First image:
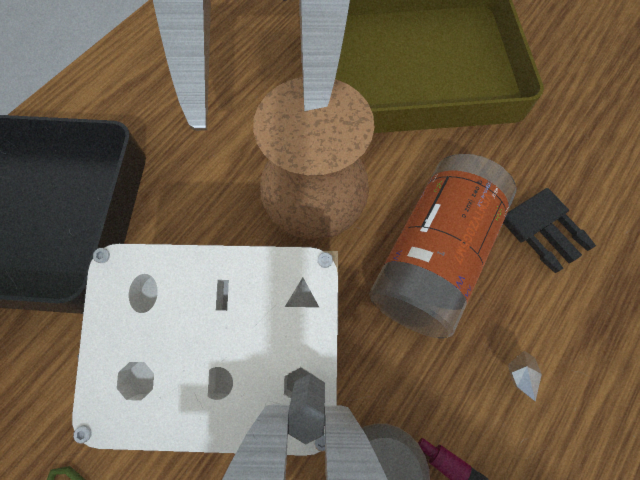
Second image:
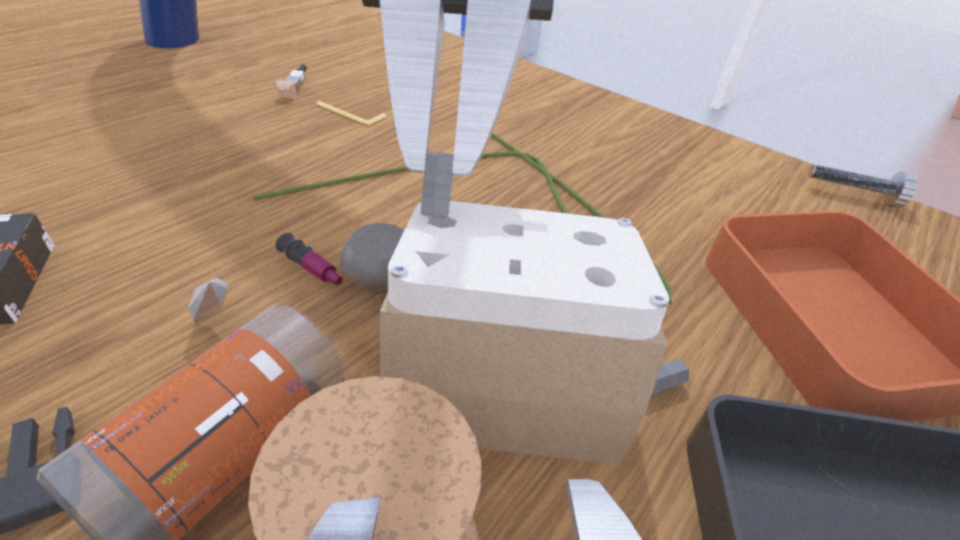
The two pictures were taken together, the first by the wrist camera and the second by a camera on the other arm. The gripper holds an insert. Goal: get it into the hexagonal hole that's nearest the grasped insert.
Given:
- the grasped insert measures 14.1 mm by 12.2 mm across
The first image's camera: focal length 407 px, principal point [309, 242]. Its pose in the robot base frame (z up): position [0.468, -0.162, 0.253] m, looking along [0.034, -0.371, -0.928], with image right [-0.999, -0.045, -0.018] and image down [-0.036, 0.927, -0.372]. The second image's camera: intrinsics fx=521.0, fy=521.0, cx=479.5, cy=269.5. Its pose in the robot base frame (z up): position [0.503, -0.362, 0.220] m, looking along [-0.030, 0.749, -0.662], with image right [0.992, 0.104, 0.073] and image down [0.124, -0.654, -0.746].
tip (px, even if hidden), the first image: [309, 390]
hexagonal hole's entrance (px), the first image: [300, 385]
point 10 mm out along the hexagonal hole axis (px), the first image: [298, 390]
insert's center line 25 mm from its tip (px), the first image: [306, 420]
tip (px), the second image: [434, 215]
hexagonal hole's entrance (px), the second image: [442, 221]
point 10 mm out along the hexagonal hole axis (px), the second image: [443, 201]
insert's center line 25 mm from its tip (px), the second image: [440, 160]
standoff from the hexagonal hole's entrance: 2 mm
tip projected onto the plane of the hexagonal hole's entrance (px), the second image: [434, 219]
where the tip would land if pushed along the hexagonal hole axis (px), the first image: [309, 389]
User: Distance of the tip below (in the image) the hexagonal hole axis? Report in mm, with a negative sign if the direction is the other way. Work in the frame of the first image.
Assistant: +1
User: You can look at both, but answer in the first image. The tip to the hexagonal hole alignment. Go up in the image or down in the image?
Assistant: up
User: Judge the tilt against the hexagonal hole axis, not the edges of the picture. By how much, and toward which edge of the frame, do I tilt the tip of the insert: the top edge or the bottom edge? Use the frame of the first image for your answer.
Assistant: 12° toward the bottom edge
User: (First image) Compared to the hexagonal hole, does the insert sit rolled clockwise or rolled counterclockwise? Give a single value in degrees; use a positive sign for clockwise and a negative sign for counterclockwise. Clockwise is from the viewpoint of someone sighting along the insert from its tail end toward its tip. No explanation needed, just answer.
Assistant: 0
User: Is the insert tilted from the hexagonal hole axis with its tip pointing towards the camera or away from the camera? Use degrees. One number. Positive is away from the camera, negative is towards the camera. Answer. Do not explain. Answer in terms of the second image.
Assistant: -12
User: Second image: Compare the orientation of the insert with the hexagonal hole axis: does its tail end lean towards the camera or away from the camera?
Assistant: away
